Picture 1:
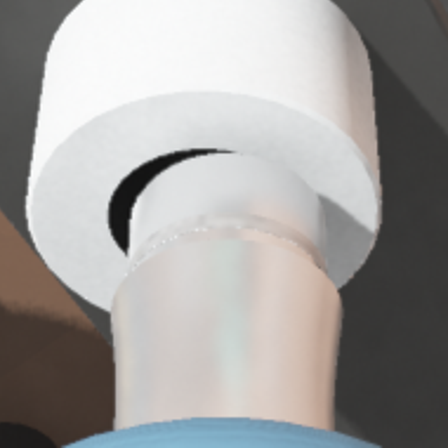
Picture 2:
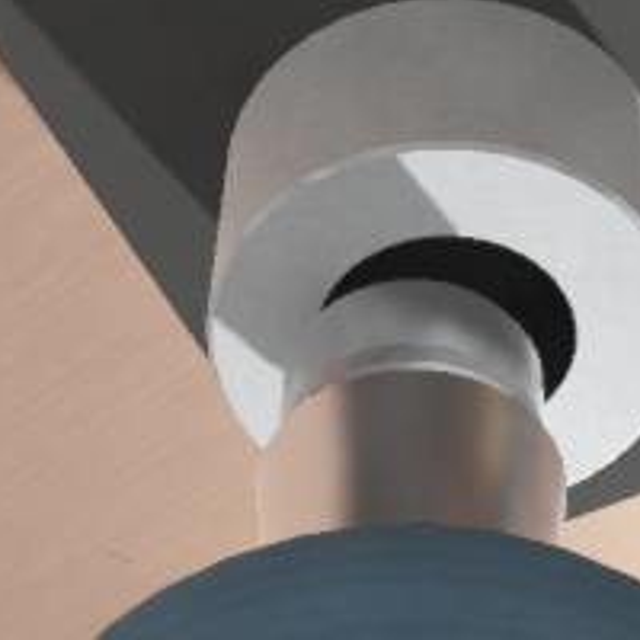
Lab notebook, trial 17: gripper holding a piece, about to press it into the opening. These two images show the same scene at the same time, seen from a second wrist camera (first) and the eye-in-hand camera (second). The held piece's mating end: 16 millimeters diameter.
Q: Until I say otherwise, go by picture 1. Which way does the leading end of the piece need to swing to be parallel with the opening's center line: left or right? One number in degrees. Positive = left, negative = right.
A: 0
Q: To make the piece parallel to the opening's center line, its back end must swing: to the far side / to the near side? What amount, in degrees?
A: Near side, 2°
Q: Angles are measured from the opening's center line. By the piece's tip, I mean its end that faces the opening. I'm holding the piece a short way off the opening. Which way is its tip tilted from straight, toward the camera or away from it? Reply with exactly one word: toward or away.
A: toward
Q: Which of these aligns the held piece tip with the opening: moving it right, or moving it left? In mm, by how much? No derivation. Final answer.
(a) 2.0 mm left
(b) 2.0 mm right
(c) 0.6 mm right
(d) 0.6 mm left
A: a
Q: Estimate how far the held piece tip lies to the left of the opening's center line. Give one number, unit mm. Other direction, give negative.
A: -2.0
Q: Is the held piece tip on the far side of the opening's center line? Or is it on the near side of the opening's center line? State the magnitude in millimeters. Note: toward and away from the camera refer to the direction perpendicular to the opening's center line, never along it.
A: Near side, 1.8 mm
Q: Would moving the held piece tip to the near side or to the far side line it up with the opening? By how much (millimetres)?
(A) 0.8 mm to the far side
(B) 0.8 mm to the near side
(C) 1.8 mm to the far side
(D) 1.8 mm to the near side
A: C
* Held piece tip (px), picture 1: x=228, y=217
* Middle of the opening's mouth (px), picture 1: x=204, y=218
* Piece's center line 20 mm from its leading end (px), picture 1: x=224, y=424
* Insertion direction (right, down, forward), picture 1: [-0.03, -0.59, 0.81]
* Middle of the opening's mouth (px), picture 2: x=446, y=340
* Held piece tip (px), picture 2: x=413, y=378
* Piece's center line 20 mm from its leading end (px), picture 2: x=409, y=617
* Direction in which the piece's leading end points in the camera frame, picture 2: [-0.03, -0.46, 0.89]
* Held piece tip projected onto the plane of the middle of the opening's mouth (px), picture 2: x=413, y=362
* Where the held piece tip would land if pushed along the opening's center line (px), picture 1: x=229, y=203
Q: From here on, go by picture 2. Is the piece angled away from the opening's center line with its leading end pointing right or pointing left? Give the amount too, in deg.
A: 0°
